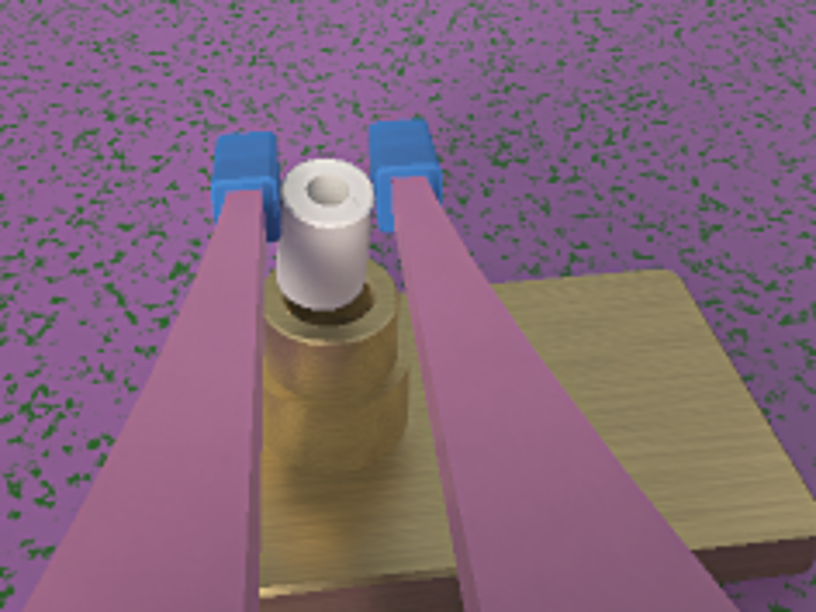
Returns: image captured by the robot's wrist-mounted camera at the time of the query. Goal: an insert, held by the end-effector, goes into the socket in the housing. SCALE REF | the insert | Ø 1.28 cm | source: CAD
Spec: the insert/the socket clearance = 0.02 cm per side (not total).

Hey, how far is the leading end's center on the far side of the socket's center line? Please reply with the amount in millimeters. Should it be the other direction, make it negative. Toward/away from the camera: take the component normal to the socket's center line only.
-4
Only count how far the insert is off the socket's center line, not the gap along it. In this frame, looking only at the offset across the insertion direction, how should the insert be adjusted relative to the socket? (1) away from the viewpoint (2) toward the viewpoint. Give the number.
1
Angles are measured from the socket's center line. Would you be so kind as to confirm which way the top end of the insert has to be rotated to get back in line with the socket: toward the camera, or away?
Away
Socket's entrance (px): (328, 293)
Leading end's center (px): (320, 274)
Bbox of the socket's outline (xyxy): [285, 264, 372, 324]
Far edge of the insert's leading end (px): (320, 241)
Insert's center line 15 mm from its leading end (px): (327, 202)
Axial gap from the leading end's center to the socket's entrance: 7 mm
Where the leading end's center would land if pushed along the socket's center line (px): (321, 310)
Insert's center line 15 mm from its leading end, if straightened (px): (318, 189)
